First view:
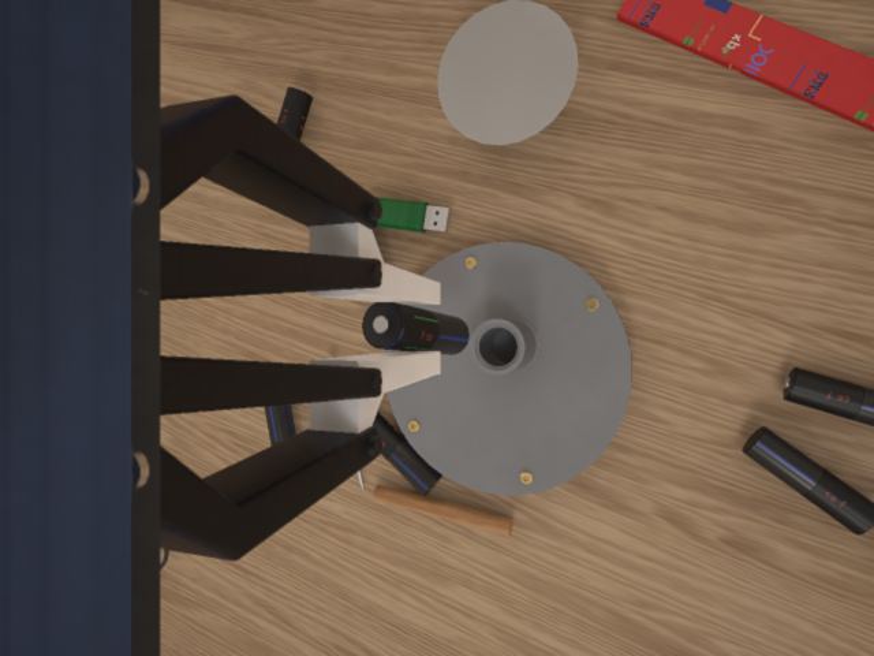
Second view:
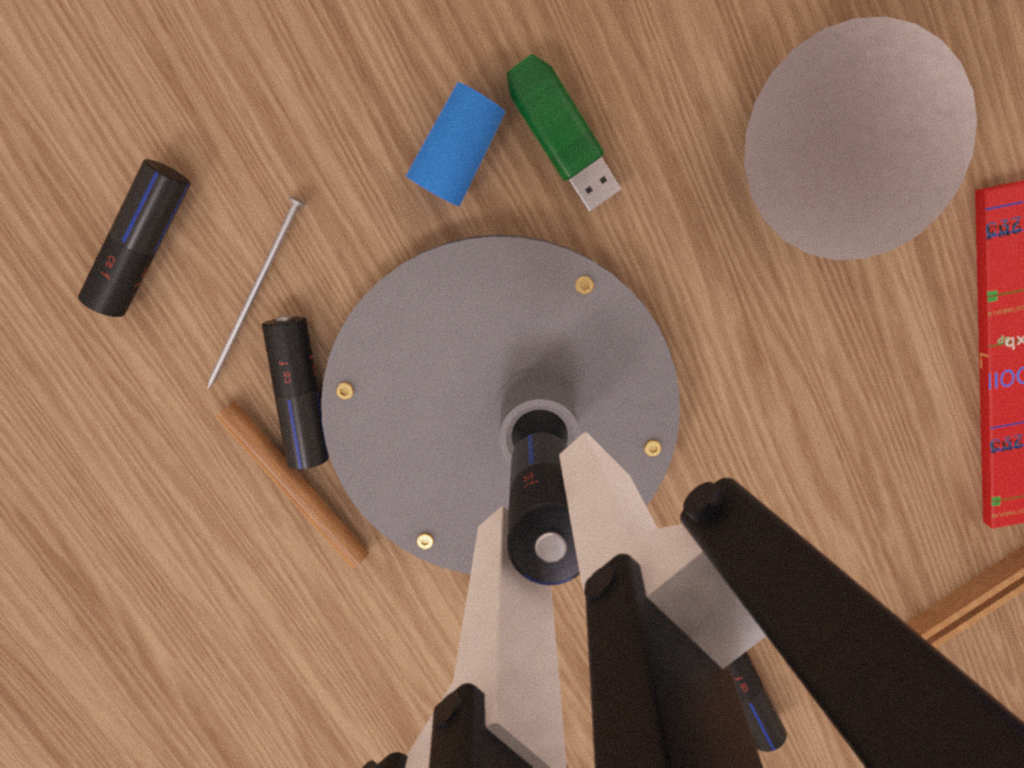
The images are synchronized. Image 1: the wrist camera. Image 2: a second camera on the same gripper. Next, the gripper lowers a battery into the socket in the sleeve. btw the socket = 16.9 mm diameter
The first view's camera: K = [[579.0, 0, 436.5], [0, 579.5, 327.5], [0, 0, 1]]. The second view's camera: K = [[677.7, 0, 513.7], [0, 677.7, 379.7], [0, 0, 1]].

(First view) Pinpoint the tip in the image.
[451, 335]
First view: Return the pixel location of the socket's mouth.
[497, 347]
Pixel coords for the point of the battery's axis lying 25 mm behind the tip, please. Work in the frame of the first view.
[421, 330]
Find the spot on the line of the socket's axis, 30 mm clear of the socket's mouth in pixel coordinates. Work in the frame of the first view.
[477, 349]
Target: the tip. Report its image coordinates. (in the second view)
[541, 461]
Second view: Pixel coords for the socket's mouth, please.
[540, 438]
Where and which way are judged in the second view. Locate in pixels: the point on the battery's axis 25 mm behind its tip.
[545, 495]
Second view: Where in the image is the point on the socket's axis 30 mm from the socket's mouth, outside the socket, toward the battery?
[544, 480]
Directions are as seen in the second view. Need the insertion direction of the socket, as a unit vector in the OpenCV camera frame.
[0.00, -0.27, 0.96]
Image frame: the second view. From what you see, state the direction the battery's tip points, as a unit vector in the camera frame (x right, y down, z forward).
[0.01, -0.15, 0.99]
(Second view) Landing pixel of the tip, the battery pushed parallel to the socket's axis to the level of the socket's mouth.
[536, 409]
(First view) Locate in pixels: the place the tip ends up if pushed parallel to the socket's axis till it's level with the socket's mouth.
[480, 334]
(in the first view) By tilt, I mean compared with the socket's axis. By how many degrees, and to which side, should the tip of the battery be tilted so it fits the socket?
5° to the left
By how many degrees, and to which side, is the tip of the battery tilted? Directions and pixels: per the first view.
5° to the right
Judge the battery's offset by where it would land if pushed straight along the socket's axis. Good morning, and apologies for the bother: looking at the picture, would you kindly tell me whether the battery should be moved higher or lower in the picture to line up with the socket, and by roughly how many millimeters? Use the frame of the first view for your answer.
Lower, by 5 mm
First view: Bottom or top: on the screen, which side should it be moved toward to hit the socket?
bottom
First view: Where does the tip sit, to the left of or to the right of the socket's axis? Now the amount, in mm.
Left, 7 mm
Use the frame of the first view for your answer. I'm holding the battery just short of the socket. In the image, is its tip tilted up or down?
Down
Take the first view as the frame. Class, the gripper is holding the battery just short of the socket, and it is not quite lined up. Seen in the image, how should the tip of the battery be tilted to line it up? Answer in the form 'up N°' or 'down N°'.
up 4°
